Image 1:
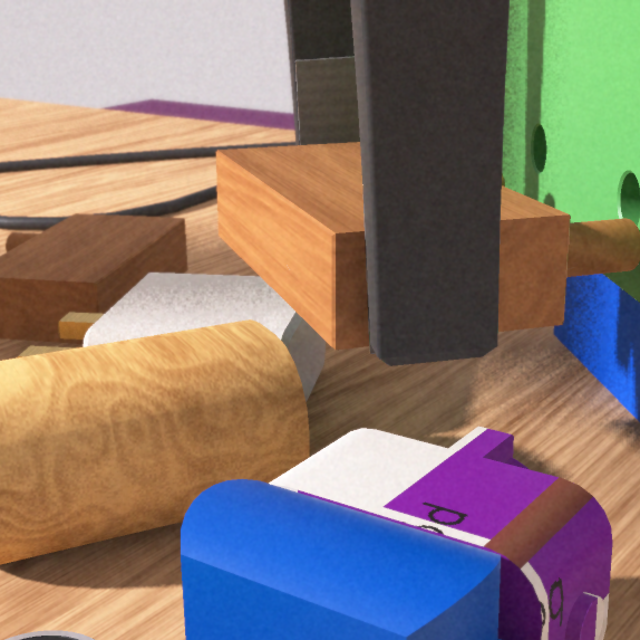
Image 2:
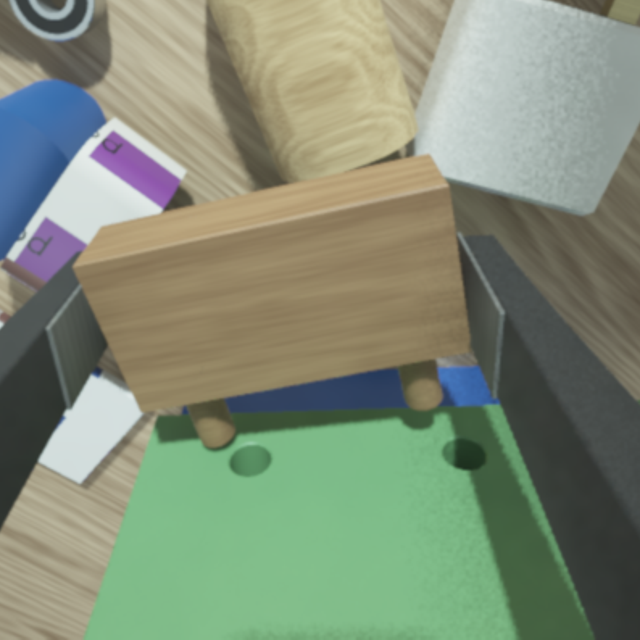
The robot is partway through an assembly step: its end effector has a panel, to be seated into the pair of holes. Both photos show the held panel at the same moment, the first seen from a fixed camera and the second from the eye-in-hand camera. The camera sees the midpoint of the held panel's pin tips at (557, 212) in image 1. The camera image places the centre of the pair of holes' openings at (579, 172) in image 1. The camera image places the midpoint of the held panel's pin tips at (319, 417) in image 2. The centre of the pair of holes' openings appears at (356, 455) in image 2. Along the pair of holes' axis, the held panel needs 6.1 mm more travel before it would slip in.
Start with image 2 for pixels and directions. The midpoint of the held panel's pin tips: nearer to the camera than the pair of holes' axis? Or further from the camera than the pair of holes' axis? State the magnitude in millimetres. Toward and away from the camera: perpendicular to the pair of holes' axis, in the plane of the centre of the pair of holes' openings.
Further, 4.8 mm
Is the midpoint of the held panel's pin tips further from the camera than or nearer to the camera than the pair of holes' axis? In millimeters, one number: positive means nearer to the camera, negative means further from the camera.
-4.8
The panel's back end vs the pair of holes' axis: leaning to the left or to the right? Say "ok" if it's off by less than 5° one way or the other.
Left
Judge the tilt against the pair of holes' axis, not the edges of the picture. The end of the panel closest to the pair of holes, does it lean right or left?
It leans right.
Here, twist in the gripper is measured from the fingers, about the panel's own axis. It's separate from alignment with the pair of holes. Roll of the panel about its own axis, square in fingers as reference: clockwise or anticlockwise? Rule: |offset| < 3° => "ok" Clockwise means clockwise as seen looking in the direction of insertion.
ok
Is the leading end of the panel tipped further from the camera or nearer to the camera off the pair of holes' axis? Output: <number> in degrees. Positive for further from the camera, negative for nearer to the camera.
+1.2
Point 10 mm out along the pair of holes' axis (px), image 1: (521, 175)
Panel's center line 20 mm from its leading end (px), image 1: (445, 221)
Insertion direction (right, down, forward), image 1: [0.99, -0.06, 0.13]
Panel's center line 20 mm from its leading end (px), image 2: (296, 341)
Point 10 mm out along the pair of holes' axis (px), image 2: (355, 418)
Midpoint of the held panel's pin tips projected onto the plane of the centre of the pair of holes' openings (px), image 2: (320, 439)
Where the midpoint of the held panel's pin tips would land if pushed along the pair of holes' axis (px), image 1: (592, 210)
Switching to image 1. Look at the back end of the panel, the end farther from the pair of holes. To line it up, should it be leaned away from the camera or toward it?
Away
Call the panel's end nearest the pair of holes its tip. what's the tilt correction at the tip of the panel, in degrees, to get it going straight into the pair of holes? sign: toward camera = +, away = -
+10.2°
